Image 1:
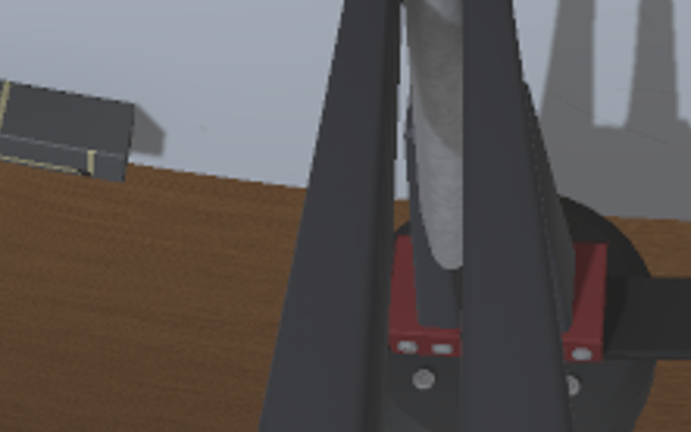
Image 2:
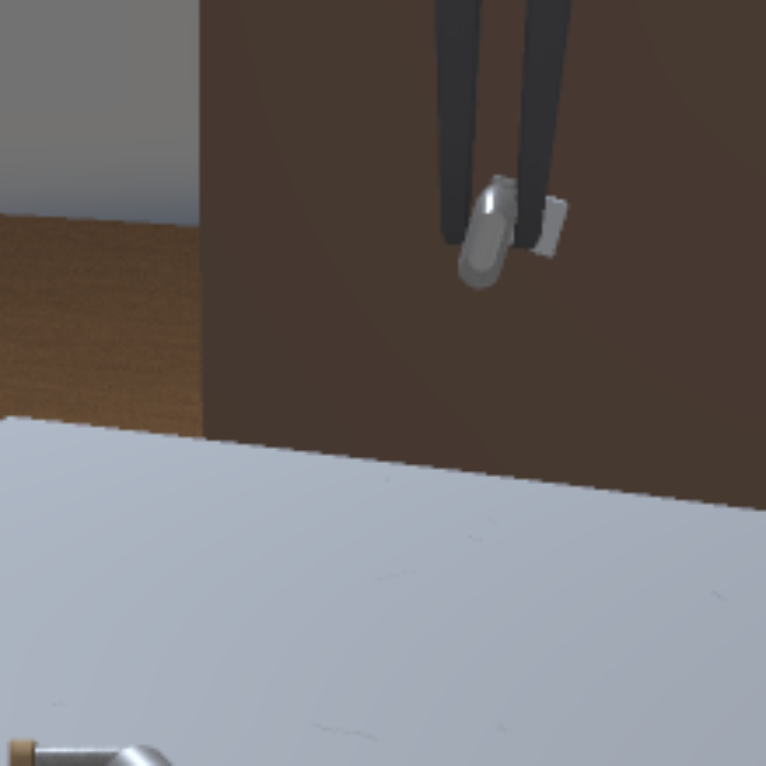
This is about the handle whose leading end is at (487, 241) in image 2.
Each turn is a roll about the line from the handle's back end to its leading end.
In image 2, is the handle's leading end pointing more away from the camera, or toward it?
Toward
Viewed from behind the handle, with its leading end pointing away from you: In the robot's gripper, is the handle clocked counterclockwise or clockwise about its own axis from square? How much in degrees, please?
Counterclockwise, 13.3°
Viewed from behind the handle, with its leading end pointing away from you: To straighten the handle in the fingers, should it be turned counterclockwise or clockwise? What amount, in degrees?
Clockwise, 13.3°
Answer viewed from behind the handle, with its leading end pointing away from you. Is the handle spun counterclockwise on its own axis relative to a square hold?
Yes
